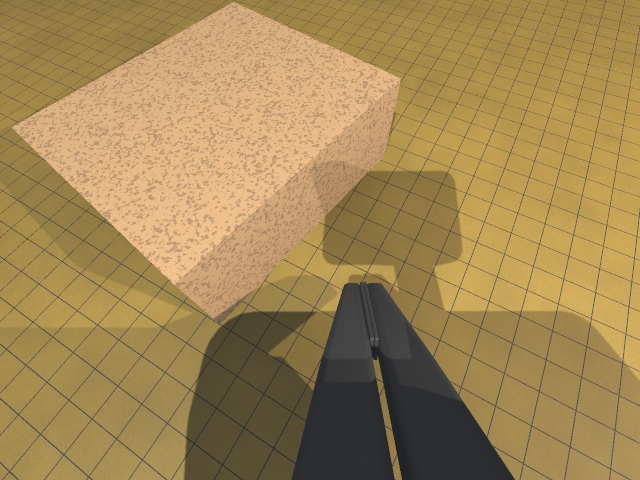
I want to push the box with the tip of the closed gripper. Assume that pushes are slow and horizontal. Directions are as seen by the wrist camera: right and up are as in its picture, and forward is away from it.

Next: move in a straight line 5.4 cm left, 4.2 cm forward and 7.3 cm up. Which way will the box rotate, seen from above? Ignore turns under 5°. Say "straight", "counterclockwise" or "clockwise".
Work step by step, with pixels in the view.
The push goes from (362, 290) to (248, 136).
In the view, it goes mostly up.
The center of mass is at (227, 143). Projected to the push's height, it's at (232, 154).
The push's line passes right of the center of mass.
Pushing up, right of the center of mass, turns it counterclockwise.
Answer: counterclockwise
